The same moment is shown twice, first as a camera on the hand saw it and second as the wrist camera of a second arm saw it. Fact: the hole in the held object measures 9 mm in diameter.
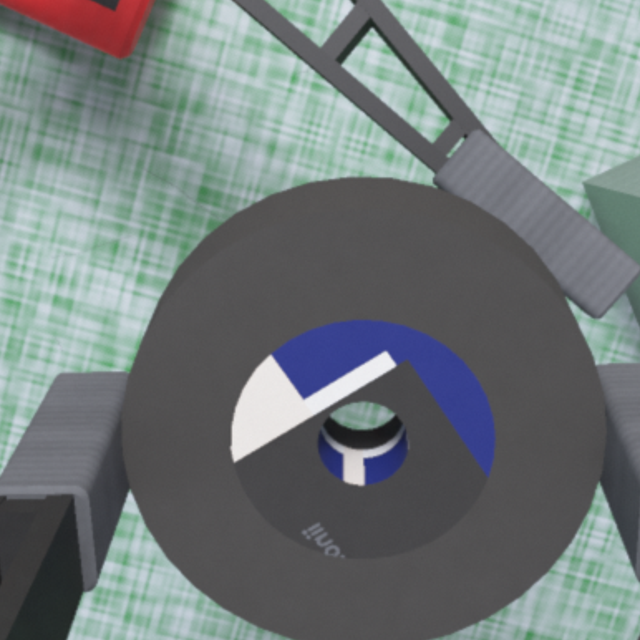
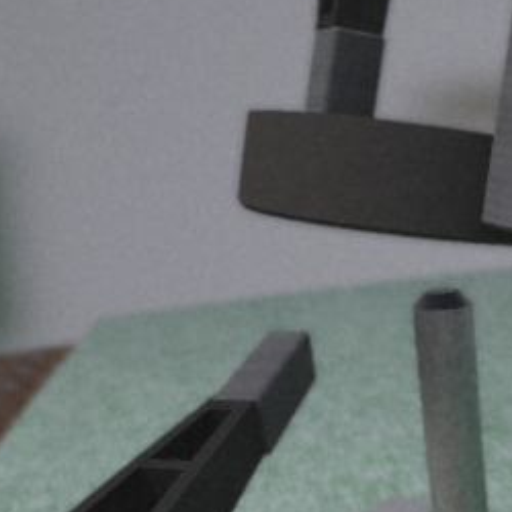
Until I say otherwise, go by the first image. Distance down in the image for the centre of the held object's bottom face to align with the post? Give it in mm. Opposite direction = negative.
2.3
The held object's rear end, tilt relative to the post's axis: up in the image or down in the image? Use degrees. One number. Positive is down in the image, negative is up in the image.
10
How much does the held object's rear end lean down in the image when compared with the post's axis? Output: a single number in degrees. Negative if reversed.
10
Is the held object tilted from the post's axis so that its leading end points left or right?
right
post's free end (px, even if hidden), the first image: [299, 392]
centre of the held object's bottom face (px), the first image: [362, 391]
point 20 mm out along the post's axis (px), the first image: [310, 437]
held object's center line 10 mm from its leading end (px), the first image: [362, 430]
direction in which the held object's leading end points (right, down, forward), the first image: [0.02, -0.37, 0.93]
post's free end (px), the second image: [441, 290]
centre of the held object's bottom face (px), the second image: [401, 220]
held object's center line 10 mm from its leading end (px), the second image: [410, 152]
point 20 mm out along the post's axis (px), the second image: [432, 148]
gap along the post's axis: 10.0 mm
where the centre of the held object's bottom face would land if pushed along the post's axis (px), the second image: [406, 288]
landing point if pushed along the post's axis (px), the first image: [353, 372]
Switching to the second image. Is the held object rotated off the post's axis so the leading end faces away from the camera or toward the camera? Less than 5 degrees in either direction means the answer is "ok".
ok
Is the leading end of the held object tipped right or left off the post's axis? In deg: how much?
left, 11 degrees
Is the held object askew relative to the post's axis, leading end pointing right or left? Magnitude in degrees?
left, 11 degrees
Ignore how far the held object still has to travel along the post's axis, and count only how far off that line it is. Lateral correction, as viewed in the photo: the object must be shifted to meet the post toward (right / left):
Right
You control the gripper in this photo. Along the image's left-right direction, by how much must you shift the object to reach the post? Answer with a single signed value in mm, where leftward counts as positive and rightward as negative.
-5.1 mm
